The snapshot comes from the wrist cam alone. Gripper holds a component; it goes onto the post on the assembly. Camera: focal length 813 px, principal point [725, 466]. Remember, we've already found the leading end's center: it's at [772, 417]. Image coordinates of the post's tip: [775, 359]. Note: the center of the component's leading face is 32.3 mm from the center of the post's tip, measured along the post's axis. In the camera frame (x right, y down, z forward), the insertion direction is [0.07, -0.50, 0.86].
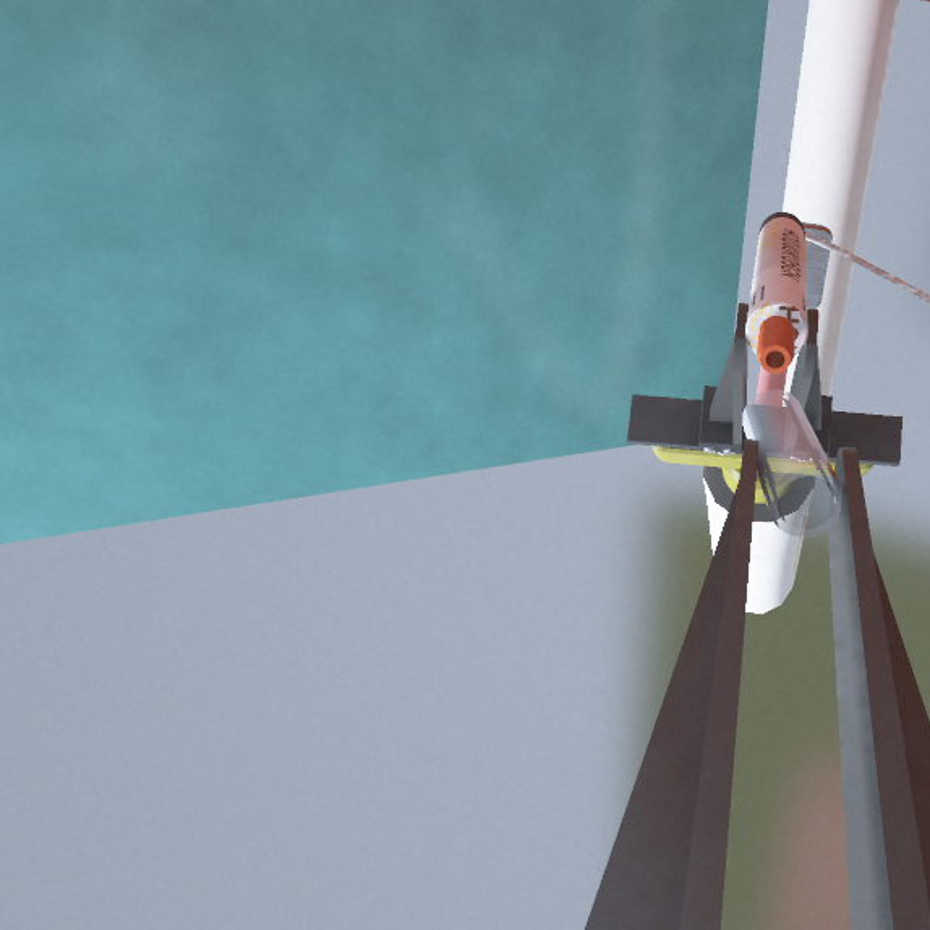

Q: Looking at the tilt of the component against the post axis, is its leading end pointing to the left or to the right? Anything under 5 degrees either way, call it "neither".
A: Left
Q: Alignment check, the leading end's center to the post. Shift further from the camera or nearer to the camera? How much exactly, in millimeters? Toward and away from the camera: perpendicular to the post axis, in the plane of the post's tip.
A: 0 mm
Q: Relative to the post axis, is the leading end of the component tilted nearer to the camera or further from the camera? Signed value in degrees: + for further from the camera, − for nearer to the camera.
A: 6.5
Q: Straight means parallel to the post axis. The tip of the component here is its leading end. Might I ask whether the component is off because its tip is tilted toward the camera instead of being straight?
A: No
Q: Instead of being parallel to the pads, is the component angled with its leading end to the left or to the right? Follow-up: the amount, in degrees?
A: Left, 8.9 degrees
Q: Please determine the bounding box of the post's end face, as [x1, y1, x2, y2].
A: [760, 345, 790, 373]
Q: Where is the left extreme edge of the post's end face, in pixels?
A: [760, 358]
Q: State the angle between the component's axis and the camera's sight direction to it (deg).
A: 22.3 degrees
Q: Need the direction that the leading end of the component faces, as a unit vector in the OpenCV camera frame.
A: [-0.09, -0.41, 0.91]
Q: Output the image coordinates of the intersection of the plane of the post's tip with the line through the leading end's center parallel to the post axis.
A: [775, 359]
